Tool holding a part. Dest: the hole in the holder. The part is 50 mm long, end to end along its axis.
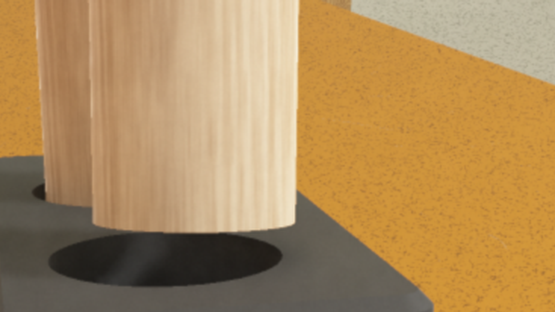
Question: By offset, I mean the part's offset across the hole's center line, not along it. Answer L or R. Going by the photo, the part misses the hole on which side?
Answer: R
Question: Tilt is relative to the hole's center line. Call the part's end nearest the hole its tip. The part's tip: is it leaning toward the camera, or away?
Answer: toward
